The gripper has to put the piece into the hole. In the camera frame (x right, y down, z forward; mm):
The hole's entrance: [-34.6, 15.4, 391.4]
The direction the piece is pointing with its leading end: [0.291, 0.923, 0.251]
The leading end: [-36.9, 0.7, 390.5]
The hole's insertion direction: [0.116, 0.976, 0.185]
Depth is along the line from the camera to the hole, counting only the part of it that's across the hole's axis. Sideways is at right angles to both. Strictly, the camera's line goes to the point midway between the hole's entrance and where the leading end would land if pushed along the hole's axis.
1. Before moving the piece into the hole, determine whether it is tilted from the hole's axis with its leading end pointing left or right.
right

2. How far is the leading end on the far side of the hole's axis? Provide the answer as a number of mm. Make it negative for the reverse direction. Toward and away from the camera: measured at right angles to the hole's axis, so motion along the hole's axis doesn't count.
1.9

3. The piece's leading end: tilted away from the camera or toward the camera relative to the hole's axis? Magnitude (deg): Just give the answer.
away, 3.1°

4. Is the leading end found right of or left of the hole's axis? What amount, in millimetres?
left, 0.4 mm
